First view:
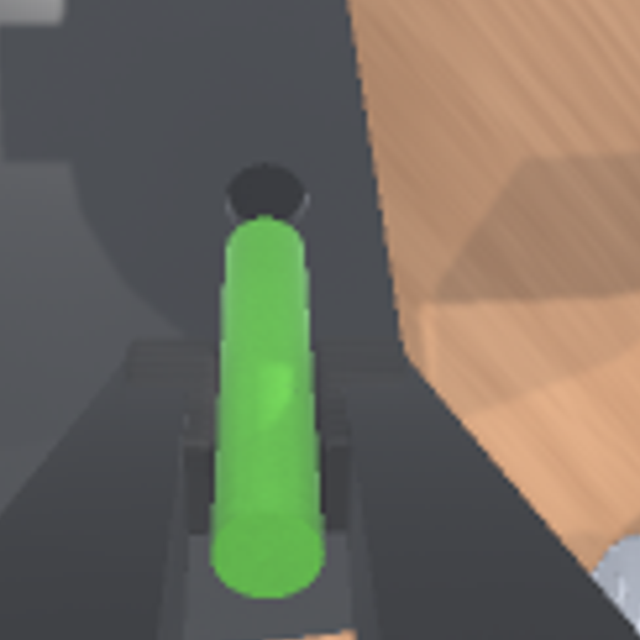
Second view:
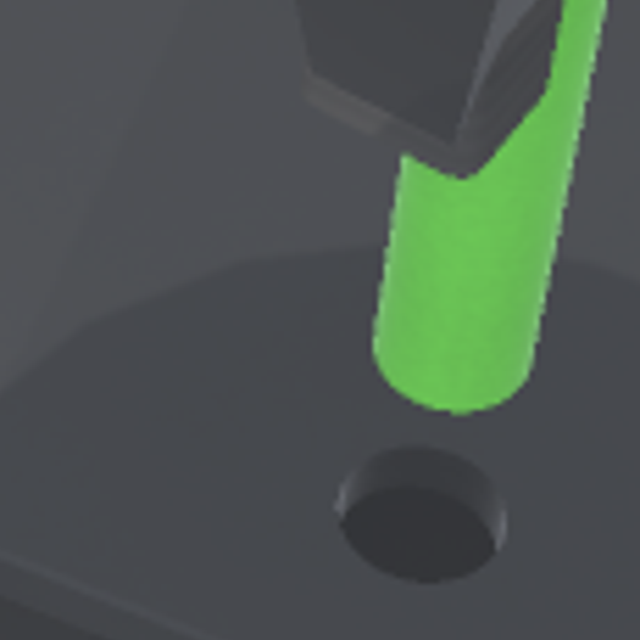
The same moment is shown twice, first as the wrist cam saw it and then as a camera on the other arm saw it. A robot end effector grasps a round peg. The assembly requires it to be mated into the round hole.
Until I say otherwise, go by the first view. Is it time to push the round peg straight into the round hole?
Yes. It's lined up and straight, so guide it straight in.
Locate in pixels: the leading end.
(265, 254)
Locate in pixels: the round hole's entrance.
(265, 201)
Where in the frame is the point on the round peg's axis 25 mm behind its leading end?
(266, 366)
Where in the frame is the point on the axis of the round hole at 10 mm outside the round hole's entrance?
(266, 236)
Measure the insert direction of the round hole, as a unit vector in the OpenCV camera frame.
[-0.01, -0.25, 0.97]
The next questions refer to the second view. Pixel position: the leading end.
(452, 348)
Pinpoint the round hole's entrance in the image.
(421, 513)
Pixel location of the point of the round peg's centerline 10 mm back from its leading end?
(474, 227)
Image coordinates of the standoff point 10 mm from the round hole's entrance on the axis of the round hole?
(441, 404)
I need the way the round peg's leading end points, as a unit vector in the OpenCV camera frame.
[-0.05, 0.65, 0.75]
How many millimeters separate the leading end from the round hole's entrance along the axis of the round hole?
14.7 mm
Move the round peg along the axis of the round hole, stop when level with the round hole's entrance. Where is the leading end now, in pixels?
(422, 512)
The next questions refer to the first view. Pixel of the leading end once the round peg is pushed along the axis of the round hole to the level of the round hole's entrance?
(264, 201)
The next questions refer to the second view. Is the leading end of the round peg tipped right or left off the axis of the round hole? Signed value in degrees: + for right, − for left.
0
